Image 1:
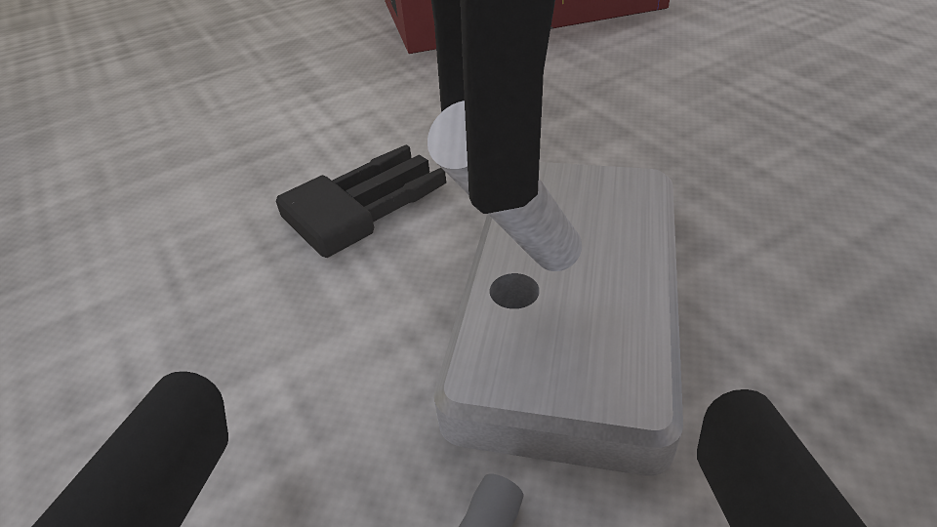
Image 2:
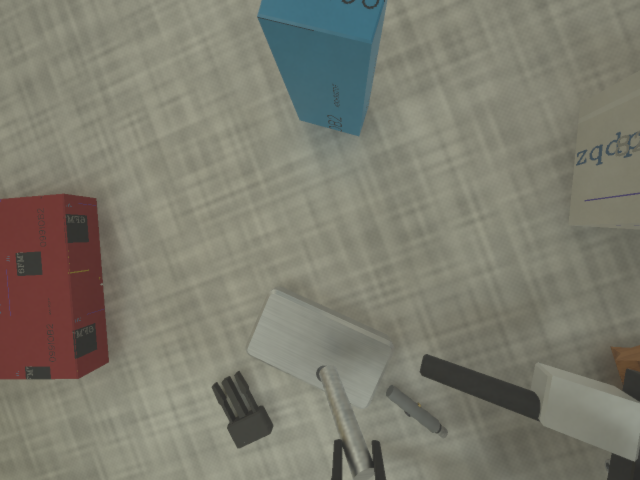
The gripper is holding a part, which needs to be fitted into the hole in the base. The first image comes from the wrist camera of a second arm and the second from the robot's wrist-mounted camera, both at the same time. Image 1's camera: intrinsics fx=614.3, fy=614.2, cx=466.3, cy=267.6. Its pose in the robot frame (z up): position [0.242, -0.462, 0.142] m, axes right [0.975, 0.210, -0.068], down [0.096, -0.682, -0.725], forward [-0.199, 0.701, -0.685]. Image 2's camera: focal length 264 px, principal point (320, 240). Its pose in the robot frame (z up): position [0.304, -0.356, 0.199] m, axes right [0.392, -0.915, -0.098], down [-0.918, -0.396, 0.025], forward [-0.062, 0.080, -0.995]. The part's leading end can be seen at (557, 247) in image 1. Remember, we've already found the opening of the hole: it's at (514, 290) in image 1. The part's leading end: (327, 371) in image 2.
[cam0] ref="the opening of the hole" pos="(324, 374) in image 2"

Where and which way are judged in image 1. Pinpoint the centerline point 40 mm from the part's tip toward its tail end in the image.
(475, 151)

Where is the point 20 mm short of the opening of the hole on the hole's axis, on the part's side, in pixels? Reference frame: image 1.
(512, 212)

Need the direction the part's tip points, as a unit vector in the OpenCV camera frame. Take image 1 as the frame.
[0.39, 0.28, 0.87]

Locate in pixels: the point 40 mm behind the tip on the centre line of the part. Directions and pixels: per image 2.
(359, 460)

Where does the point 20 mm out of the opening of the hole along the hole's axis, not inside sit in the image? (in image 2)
(321, 395)

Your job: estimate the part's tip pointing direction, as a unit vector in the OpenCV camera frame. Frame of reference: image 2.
[-0.28, -0.44, 0.85]

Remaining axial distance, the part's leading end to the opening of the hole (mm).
11.9 mm

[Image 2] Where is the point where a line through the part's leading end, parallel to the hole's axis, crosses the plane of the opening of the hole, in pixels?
(329, 360)

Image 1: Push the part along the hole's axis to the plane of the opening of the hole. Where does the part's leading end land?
(555, 291)

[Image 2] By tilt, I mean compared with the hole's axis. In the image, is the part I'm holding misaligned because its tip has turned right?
No

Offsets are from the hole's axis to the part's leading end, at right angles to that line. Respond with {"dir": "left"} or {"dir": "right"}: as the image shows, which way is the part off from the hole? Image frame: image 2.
{"dir": "right"}

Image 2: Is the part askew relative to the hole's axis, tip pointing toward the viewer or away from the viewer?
Toward

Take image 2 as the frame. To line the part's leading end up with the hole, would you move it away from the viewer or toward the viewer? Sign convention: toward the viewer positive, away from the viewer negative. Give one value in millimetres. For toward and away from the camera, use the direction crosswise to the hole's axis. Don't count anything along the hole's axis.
-8.1

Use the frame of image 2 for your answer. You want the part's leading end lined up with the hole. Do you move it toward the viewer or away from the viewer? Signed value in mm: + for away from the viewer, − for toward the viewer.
+8.1
